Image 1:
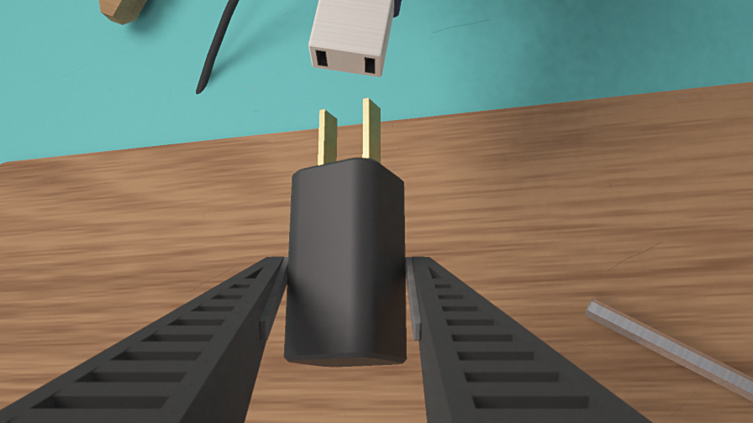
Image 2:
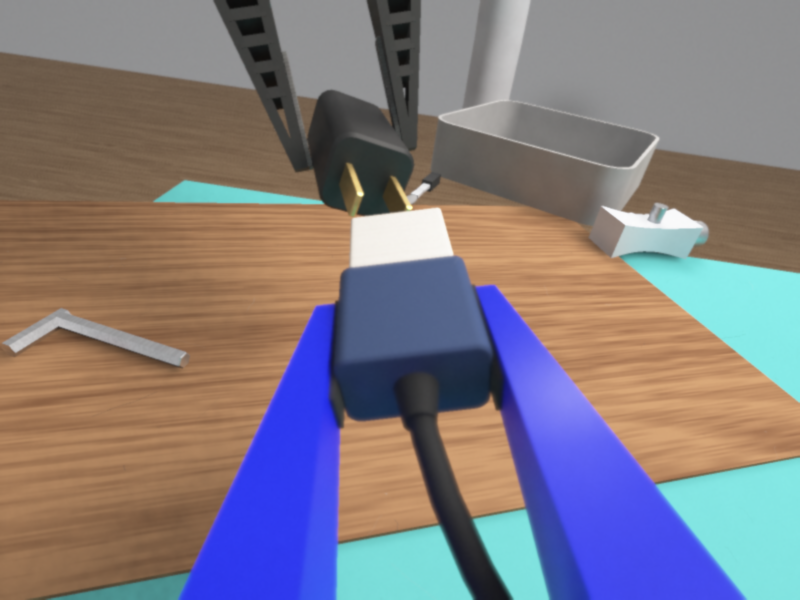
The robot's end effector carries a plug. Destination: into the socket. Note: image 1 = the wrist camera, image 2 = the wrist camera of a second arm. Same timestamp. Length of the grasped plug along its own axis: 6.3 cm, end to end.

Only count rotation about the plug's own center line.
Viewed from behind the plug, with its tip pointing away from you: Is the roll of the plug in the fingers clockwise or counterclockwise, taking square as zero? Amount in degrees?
Counterclockwise, 28°

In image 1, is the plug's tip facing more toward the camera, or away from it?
Away
